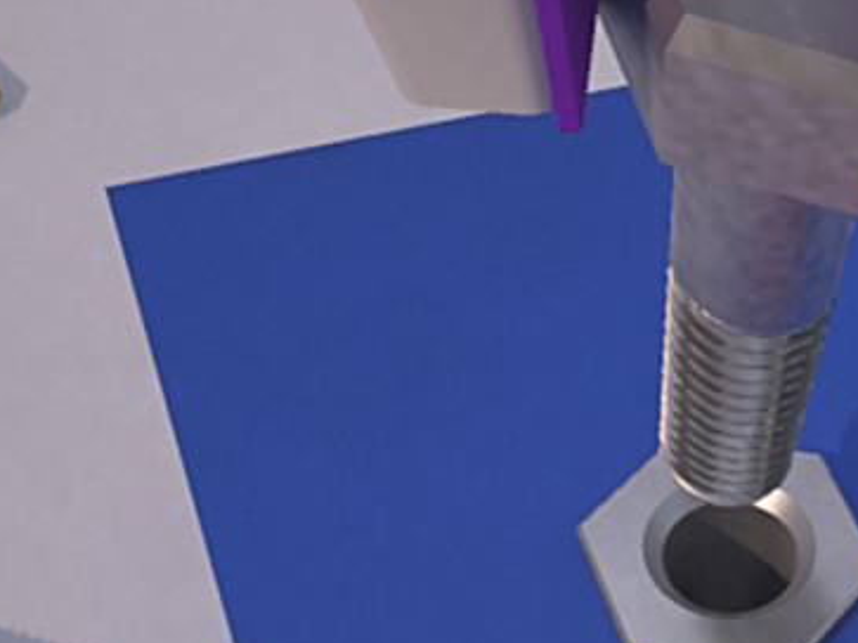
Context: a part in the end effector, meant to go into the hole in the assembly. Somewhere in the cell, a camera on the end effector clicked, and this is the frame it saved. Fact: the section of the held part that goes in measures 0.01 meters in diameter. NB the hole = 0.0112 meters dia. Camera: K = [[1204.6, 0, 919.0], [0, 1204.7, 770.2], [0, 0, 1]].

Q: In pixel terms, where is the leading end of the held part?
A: x=726, y=449

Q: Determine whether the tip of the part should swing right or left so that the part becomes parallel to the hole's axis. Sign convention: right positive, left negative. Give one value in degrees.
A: +6.0

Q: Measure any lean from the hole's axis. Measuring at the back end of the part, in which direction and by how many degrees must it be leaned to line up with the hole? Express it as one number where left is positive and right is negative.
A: +6.0°

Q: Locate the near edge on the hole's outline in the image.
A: x=733, y=603

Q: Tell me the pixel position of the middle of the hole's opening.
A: x=730, y=545

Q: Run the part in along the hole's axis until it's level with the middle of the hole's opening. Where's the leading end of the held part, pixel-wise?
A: x=730, y=537

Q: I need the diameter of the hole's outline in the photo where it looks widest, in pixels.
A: 138

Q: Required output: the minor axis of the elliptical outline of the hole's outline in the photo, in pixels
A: 113

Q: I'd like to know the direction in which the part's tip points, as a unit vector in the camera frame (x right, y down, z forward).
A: [-0.23, 0.25, 0.94]

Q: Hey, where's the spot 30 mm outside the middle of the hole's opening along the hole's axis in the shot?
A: x=714, y=251

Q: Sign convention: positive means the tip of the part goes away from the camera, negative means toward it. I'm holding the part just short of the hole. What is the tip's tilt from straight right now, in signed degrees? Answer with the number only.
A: 10.4

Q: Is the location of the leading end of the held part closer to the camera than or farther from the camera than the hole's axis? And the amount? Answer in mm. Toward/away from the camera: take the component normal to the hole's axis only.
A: 0.8 mm farther

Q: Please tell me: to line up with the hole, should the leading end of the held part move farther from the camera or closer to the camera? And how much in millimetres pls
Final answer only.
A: 0.8 mm closer

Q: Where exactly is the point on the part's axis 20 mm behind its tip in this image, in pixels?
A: x=753, y=278
